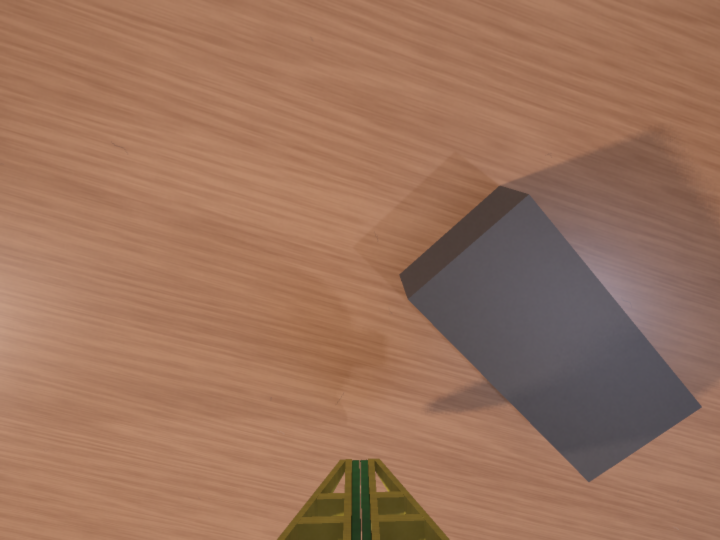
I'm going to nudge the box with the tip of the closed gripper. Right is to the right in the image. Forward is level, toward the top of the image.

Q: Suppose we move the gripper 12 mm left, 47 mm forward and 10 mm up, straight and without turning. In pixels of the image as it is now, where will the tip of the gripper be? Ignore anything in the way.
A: (315, 346)

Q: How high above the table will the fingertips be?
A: 25 mm

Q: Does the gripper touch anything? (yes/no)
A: no

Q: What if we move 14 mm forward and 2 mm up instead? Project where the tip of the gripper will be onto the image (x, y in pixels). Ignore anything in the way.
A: (360, 429)

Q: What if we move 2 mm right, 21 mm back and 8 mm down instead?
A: (366, 494)

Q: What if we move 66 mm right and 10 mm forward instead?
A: (572, 434)

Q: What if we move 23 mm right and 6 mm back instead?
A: (431, 477)
